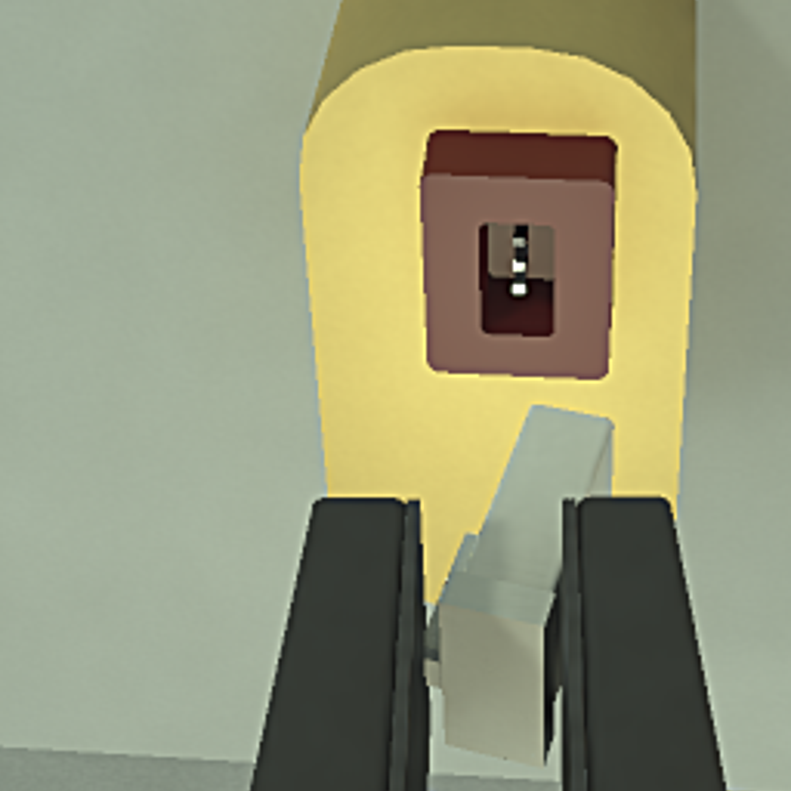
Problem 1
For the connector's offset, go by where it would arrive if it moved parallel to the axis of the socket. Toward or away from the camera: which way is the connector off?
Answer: Toward the camera
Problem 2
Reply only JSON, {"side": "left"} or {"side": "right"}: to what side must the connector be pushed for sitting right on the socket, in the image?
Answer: {"side": "left"}
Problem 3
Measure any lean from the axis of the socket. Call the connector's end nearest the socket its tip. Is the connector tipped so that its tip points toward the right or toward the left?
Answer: Its tip points toward the right.
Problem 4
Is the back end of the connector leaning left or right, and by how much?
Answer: Left, 12°
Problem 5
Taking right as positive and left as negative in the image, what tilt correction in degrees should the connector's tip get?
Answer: -12°
